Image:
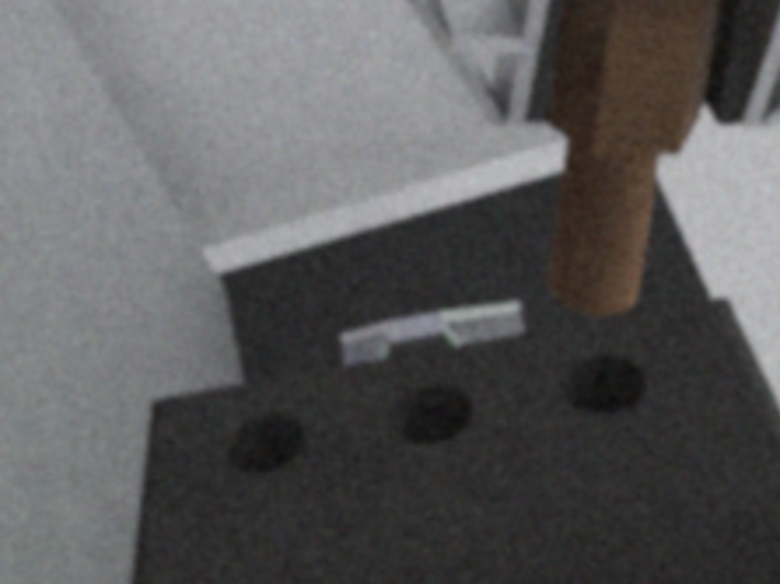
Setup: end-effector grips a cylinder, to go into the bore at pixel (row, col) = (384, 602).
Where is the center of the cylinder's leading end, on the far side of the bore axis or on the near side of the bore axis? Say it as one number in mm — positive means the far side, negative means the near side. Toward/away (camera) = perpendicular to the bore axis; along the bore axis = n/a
-8.7

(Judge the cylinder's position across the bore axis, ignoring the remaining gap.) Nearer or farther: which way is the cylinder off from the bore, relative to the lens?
Nearer

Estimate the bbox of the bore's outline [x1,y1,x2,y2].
[559, 355, 645, 414]

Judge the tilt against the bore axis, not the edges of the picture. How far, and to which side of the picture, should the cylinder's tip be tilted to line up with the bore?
15° to the right

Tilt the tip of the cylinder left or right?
Right

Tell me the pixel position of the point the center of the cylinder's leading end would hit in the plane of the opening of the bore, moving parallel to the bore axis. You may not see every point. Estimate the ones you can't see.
[616, 437]

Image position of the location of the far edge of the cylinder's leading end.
[587, 270]

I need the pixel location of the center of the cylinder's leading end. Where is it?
[591, 292]

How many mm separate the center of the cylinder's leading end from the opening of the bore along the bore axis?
20.3 mm

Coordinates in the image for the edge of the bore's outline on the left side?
[559, 388]

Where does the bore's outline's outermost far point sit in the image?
[597, 356]

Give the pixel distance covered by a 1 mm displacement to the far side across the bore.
6.0
